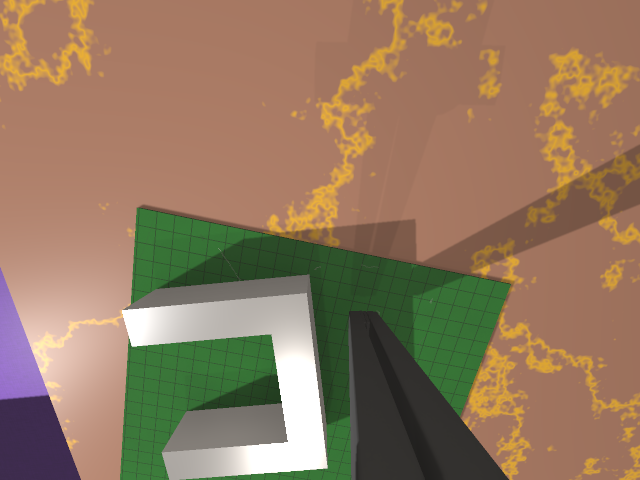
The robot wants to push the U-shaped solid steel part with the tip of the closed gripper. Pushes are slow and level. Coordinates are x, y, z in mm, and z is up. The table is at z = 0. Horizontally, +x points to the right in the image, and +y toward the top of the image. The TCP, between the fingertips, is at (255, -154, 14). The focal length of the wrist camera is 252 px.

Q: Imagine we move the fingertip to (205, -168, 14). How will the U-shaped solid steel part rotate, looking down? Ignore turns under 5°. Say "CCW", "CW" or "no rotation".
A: CCW
